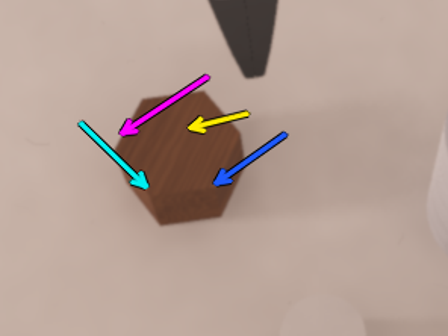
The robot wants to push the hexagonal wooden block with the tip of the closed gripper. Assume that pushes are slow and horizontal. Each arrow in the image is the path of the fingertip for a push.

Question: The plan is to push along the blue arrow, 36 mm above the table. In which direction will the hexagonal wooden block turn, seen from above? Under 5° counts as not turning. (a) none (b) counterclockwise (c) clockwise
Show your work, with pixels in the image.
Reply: The push goes from (284, 134) to (216, 182).
In the image, it goes mostly left.
The center of mass is at (182, 158). Projected to the push's height, it's at (179, 148).
The push's line passes below the center of mass.
Pushing left, below the center of mass, turns it clockwise.
Answer: c
